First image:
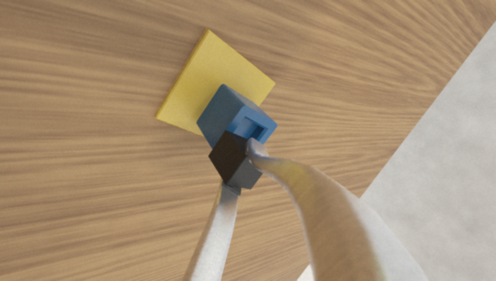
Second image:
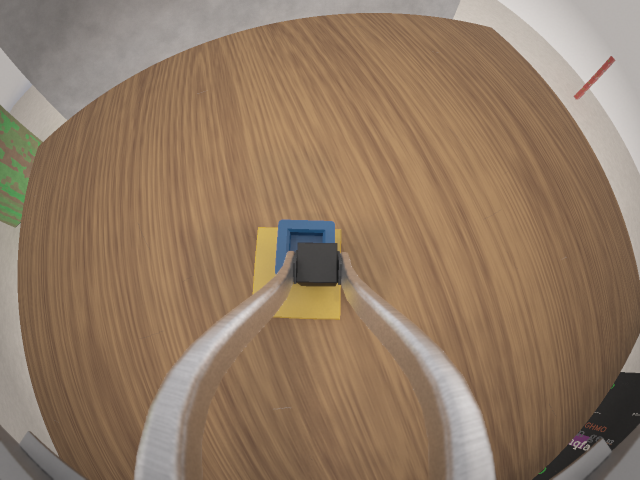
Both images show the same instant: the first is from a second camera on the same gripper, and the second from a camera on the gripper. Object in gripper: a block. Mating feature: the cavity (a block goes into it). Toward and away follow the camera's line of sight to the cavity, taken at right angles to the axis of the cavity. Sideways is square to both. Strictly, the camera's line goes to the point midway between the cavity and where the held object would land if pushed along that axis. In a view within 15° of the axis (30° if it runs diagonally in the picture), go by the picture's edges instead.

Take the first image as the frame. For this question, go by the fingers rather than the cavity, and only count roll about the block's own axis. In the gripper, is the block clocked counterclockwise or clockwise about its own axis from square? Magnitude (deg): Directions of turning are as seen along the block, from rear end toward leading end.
0°
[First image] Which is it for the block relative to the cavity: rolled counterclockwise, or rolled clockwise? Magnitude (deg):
1° counterclockwise
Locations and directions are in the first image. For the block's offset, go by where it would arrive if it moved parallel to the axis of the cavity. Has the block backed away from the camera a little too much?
No
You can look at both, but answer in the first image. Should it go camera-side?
No.
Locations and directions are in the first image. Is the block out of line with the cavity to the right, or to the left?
left
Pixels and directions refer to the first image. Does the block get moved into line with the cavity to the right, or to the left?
right
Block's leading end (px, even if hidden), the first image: [228, 147]
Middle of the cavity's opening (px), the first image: [246, 137]
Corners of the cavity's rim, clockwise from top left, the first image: [245, 119], [265, 129], [248, 152], [226, 144]
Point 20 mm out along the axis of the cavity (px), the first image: [262, 155]
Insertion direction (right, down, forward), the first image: [-0.47, -0.57, 0.67]
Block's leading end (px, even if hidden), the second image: [318, 269]
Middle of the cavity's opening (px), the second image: [305, 247]
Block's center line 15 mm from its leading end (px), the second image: [317, 265]
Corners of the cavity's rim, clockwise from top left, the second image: [289, 231], [322, 232], [322, 265], [287, 264]
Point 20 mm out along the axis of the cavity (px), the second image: [303, 239]
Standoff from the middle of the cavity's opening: 6.9 mm
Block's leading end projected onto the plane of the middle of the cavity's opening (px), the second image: [318, 271]
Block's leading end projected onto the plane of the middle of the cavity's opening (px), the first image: [224, 140]
